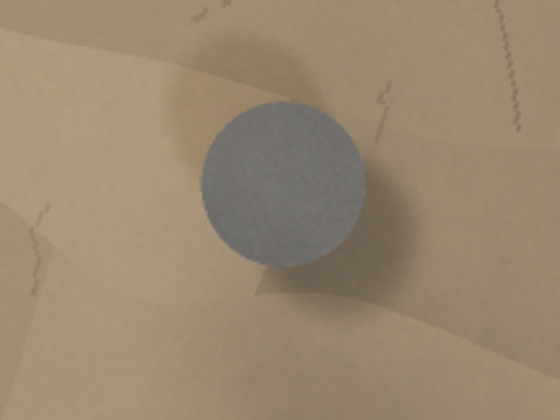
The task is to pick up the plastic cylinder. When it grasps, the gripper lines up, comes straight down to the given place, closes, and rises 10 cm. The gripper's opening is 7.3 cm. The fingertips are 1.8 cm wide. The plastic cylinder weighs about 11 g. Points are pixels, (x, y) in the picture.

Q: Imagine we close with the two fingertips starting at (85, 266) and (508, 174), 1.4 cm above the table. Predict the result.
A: It's held firmly, and lifts cleanly.
